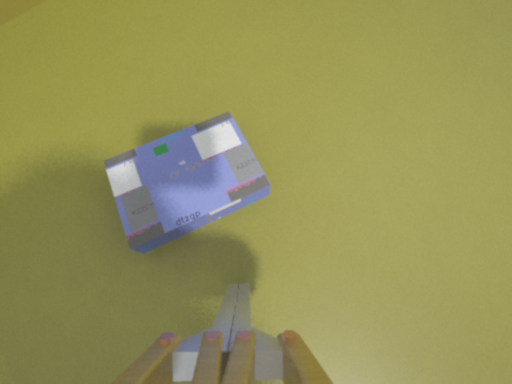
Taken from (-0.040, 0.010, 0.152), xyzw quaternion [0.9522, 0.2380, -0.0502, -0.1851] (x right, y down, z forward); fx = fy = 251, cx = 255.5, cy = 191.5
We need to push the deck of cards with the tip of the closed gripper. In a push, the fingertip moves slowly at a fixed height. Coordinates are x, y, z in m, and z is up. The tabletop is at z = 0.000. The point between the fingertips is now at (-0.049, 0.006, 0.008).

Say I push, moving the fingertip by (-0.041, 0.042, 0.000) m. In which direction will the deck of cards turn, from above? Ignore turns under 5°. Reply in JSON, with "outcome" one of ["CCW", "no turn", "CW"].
{"outcome": "CCW"}
